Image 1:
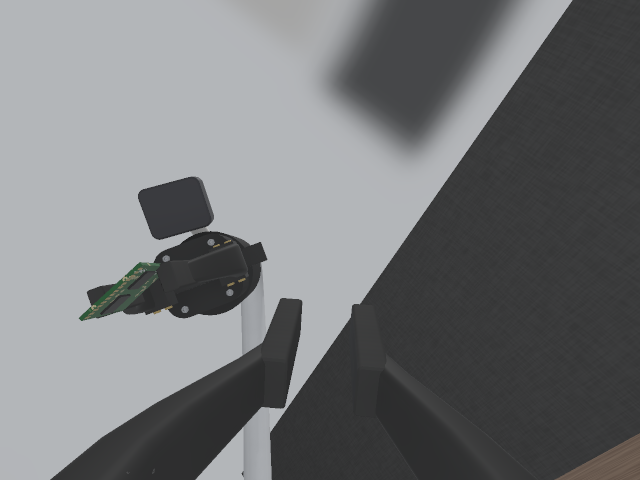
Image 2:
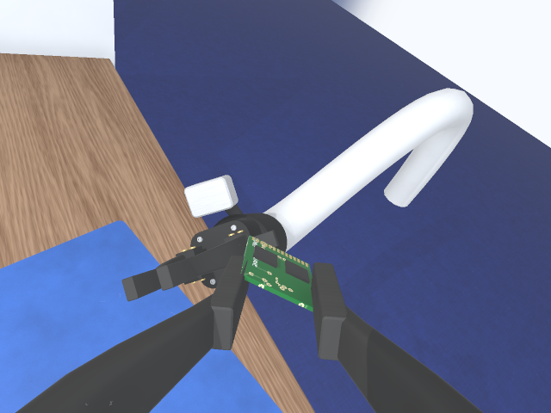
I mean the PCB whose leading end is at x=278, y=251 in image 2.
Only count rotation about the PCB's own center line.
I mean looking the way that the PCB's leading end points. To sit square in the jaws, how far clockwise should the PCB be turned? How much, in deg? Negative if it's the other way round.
-24
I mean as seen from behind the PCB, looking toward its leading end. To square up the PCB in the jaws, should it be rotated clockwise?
No
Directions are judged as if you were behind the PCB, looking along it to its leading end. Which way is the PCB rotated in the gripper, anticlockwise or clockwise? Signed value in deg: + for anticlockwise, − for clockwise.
-24
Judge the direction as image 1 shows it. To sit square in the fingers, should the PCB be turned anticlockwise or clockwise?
Clockwise
